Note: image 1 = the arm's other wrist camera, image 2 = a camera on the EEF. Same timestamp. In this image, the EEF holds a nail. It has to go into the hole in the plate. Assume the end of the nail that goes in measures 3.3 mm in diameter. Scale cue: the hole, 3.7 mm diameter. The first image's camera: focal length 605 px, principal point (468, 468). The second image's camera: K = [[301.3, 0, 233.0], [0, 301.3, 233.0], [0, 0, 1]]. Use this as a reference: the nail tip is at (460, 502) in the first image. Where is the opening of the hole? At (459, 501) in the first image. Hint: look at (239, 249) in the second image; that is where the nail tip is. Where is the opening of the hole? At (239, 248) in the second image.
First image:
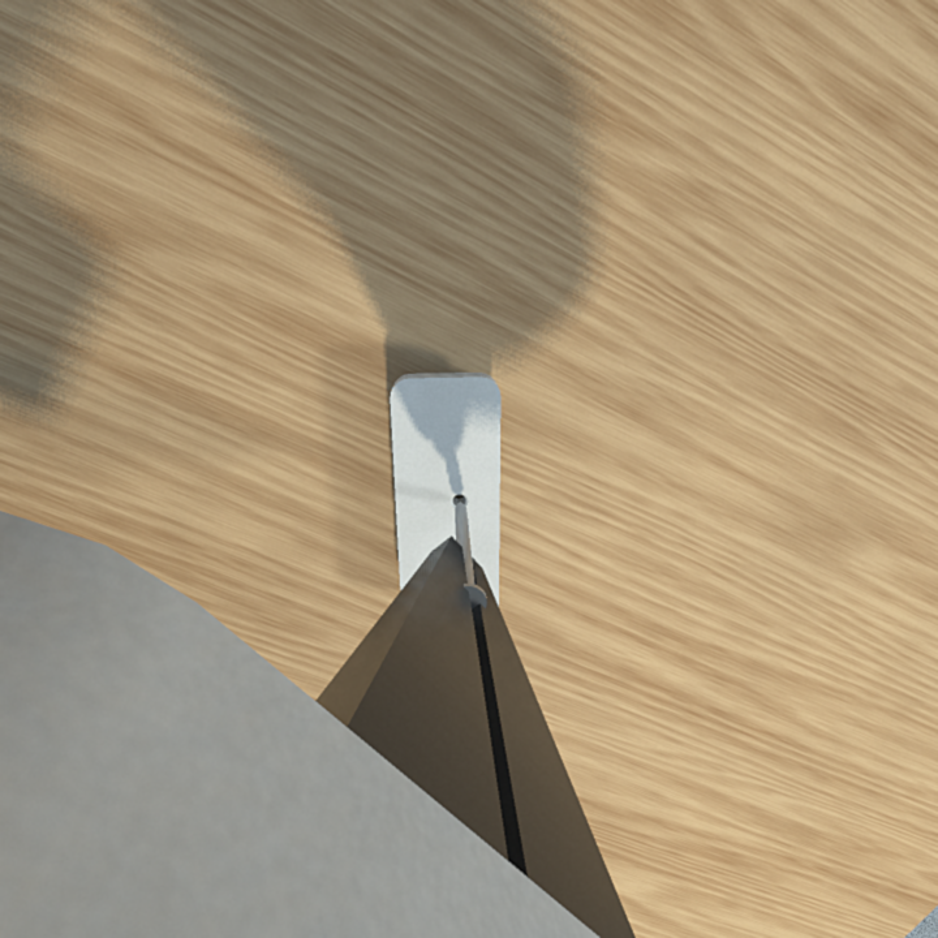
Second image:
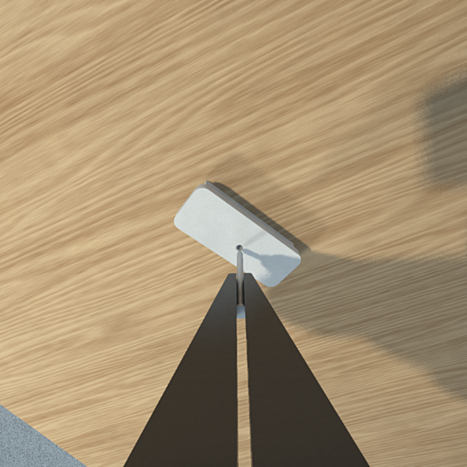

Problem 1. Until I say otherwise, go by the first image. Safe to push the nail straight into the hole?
Yes. It's lined up and straight, so push it straight in.
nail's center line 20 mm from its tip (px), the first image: (462, 535)
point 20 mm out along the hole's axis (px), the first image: (461, 533)
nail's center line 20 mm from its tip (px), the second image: (240, 270)
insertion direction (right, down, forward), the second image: [0.01, -0.49, 0.87]
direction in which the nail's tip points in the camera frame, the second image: [0.01, -0.48, 0.87]
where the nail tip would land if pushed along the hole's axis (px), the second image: (239, 248)
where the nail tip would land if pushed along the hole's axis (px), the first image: (460, 500)
